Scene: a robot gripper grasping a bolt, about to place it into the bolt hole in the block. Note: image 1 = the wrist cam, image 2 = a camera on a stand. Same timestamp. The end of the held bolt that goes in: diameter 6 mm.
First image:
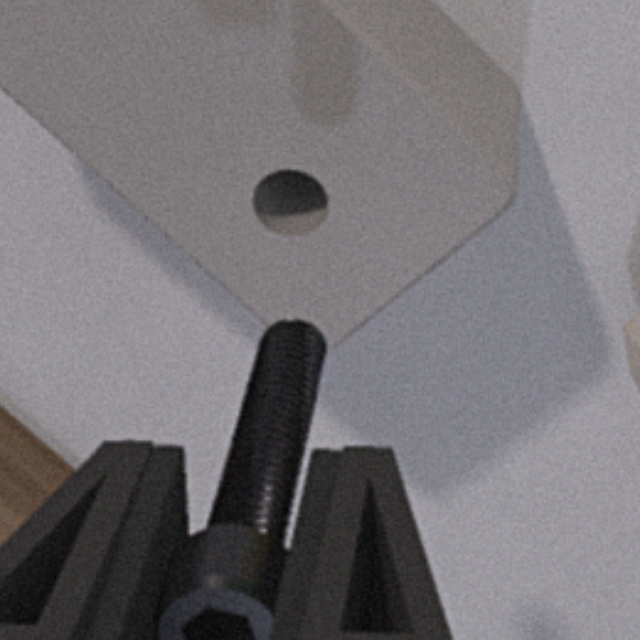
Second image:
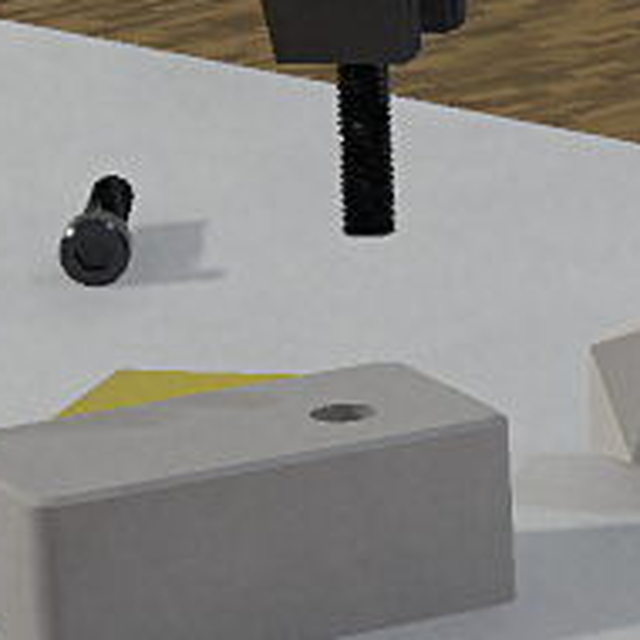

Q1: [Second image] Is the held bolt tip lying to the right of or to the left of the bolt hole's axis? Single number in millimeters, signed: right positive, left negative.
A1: +3.7
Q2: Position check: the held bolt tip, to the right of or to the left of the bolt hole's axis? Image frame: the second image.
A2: right
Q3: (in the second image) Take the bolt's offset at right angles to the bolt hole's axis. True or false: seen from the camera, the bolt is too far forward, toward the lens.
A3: False
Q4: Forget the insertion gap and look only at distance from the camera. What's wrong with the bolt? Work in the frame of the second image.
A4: Too far from the camera.
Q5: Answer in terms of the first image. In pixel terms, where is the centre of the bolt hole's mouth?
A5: (290,203)
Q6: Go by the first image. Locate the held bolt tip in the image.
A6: (294,345)
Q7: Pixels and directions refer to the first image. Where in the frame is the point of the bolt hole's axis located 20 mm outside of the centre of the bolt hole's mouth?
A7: (255,319)
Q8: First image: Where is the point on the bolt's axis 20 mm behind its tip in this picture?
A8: (253,502)
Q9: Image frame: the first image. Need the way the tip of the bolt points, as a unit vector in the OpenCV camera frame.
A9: [0.01, -0.36, 0.93]
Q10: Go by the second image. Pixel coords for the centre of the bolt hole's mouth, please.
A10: (344,412)
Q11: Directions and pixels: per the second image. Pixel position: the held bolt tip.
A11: (369,232)
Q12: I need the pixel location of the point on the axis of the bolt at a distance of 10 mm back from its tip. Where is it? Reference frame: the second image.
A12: (365,141)
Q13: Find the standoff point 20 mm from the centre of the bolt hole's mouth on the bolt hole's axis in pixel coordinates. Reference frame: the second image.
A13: (334,233)
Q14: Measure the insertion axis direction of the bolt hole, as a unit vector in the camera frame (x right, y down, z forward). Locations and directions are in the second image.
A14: [0.01, 0.97, 0.24]
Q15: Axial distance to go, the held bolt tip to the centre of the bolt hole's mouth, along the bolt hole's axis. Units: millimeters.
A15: 19.5 mm
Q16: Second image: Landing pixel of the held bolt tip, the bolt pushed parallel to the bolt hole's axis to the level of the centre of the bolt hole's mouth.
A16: (378,405)
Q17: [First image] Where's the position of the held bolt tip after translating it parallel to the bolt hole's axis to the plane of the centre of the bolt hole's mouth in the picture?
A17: (324,230)
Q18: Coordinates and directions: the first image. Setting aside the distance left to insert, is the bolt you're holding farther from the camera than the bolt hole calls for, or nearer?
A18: Farther
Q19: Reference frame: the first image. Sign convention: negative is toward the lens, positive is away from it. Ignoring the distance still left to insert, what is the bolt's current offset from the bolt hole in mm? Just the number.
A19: 1.9
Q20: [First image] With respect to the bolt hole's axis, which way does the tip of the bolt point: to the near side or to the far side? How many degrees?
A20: 1 deg to the near side
